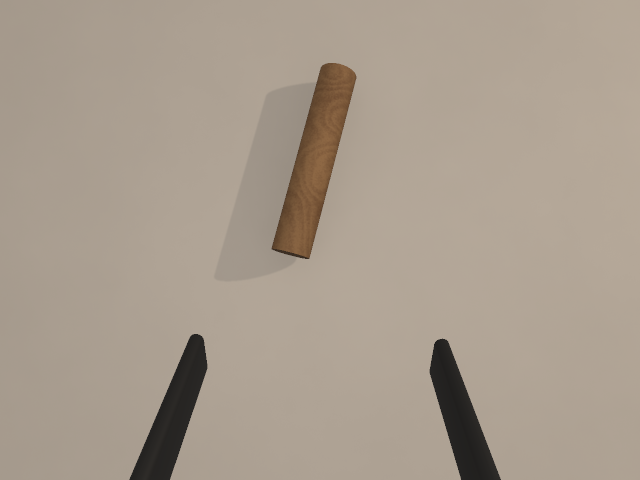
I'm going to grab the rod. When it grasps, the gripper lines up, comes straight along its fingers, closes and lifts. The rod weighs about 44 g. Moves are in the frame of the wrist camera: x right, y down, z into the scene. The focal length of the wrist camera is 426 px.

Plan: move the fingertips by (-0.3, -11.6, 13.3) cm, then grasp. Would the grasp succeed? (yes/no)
no

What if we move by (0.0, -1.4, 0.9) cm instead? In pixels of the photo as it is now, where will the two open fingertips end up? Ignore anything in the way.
(212, 307) and (424, 311)

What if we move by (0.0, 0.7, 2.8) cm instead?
(225, 351) and (414, 355)

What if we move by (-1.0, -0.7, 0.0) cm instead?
(176, 332) and (401, 336)

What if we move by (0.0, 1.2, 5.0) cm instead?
(234, 349) and (402, 352)

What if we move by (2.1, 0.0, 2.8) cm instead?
(275, 334) and (465, 337)

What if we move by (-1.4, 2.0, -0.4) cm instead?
(161, 412) and (391, 417)

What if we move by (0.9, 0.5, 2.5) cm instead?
(245, 347) and (438, 350)

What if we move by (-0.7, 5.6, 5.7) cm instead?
(222, 436) and (385, 439)
